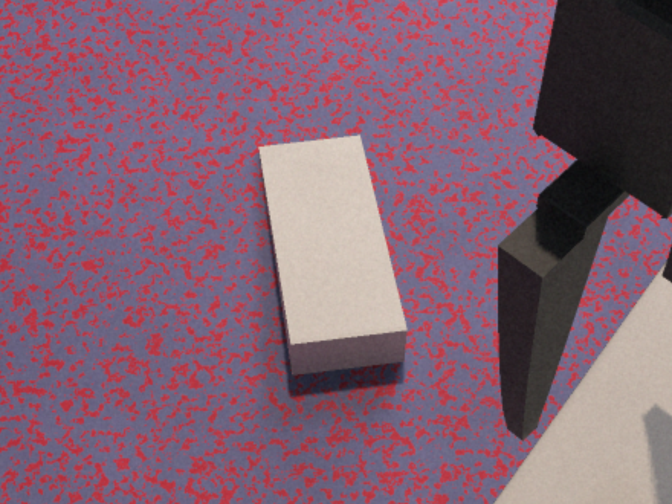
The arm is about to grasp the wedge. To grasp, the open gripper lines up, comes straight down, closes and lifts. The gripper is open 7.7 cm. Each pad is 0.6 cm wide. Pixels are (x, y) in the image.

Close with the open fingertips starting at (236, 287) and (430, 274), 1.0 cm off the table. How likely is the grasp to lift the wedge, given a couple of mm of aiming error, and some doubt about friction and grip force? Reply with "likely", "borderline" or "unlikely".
likely
